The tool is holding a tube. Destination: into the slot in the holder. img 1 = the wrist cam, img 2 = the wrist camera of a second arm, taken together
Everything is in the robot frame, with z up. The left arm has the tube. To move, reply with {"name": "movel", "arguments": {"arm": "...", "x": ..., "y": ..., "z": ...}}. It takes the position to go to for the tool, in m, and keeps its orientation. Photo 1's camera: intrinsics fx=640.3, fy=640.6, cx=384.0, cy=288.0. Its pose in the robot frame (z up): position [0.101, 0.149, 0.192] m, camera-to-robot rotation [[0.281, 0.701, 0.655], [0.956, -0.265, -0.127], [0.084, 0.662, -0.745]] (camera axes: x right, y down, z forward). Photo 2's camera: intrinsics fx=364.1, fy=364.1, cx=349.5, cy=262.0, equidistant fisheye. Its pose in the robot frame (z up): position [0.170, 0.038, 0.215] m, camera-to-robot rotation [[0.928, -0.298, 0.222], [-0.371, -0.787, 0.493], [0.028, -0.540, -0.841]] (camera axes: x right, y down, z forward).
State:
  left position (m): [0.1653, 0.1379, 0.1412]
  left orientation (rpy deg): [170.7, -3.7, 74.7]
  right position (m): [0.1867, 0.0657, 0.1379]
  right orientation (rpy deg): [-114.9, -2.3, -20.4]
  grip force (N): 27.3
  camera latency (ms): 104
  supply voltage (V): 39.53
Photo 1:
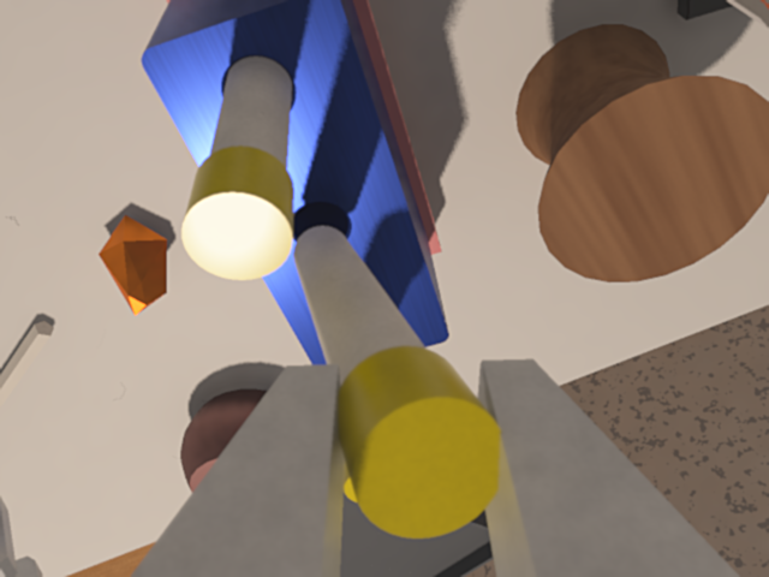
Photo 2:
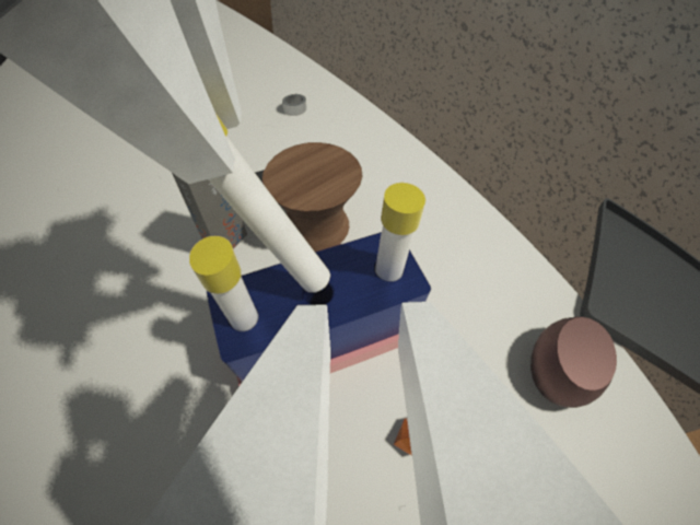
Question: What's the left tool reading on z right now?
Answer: 0.1412
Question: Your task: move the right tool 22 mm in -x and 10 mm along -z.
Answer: {"name": "movel", "arguments": {"arm": "right", "x": 0.1647, "y": 0.0657, "z": 0.1279}}
